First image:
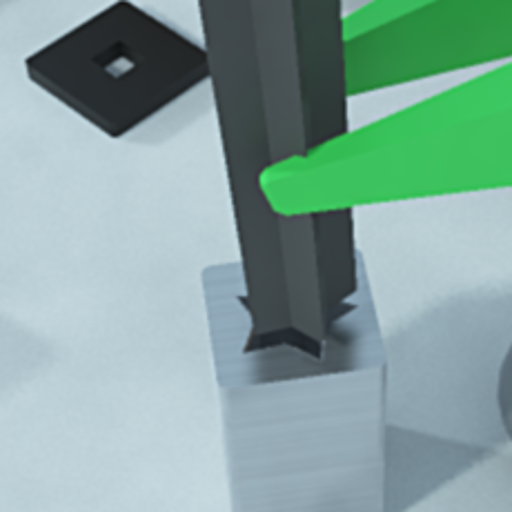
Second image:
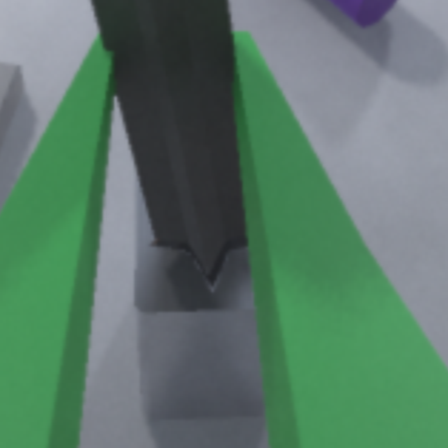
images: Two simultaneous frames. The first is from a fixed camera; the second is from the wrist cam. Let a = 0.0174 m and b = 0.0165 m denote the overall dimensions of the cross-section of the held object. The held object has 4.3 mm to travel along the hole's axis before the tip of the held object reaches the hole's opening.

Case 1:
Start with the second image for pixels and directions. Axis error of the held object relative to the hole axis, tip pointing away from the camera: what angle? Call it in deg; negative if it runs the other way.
-2
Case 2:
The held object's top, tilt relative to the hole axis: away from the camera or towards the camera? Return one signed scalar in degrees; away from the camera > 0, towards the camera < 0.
2
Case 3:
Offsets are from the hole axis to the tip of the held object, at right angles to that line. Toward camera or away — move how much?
1.1 mm away from the camera.
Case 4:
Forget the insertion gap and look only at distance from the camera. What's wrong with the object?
Too close to the camera.
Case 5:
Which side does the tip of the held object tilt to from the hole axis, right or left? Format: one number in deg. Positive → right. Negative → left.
8
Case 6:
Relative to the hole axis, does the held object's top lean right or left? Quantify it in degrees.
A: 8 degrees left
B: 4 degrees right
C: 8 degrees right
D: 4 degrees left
A
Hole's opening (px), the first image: (291, 315)
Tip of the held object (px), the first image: (298, 298)
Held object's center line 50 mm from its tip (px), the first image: (273, 85)
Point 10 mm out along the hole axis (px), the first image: (289, 272)
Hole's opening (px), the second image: (208, 223)
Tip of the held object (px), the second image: (206, 216)
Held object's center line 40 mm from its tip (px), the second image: (174, 55)
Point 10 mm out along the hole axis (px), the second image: (209, 192)
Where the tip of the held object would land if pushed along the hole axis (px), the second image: (205, 230)
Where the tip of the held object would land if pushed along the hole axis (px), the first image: (299, 316)
